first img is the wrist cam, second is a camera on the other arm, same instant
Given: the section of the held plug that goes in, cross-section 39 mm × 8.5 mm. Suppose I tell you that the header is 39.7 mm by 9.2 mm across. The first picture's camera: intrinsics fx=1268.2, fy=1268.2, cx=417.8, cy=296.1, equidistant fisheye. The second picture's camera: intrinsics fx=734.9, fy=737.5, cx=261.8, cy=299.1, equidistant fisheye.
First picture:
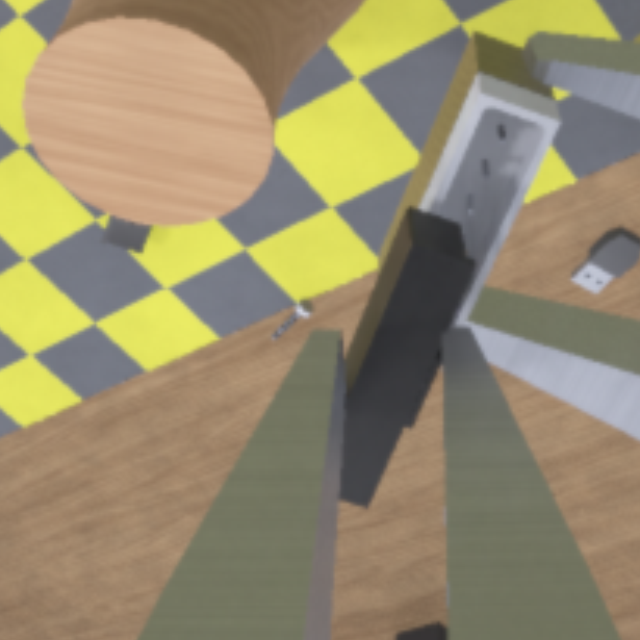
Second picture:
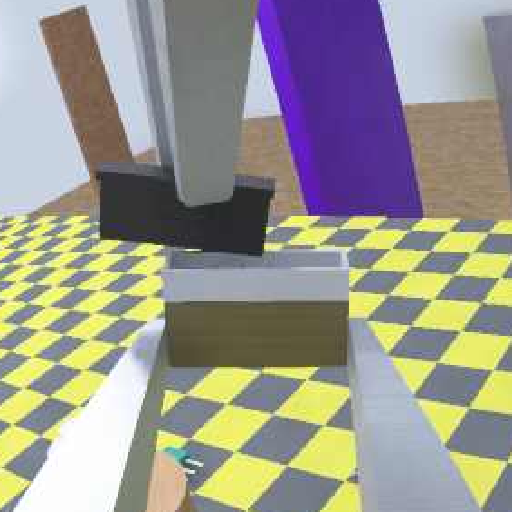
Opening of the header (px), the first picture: (463, 234)
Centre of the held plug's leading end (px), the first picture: (386, 329)
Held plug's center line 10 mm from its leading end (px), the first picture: (387, 361)
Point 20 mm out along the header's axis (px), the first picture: (467, 309)
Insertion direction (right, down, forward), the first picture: [0.00, -0.53, 0.85]
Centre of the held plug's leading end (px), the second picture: (181, 241)
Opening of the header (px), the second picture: (255, 259)
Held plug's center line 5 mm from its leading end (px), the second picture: (183, 221)
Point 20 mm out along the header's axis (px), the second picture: (253, 175)
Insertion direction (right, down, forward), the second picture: [0.02, 0.90, 0.44]
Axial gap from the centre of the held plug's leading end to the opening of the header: 2.7 mm
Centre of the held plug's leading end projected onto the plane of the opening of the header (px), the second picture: (182, 252)
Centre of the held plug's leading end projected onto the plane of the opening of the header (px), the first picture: (386, 319)
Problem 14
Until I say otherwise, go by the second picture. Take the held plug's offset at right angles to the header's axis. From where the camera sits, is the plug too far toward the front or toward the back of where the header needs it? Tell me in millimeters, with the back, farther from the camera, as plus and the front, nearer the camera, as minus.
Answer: +6.9 mm
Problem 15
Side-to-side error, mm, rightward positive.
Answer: -17.0 mm
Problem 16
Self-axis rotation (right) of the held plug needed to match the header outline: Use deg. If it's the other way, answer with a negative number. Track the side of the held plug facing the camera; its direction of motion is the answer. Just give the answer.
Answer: 0.8
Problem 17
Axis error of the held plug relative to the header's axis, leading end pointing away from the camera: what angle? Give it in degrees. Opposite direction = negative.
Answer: 0.7
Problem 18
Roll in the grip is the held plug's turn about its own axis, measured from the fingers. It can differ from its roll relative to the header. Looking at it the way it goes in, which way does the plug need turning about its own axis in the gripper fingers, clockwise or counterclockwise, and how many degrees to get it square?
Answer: 22.9° counterclockwise
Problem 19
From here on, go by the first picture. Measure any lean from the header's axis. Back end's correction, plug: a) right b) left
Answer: b
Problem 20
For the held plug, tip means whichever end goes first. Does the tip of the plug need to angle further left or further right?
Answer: Further right
